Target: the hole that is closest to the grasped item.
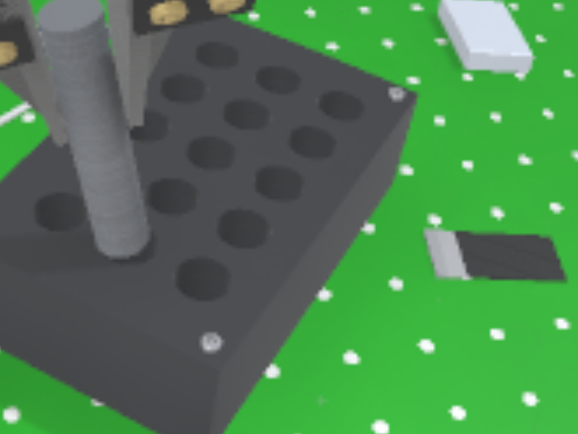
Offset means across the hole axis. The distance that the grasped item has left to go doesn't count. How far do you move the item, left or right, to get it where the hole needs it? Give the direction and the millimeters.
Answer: 1.8 mm right
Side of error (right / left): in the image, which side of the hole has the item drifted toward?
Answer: Left
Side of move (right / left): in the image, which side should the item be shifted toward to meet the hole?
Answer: Right
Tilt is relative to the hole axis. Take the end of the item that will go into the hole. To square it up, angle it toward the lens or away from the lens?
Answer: Toward the lens
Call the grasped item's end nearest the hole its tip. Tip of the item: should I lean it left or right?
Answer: Left.
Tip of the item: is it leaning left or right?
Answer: Right.
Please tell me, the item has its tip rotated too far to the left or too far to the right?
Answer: Too far to the right.
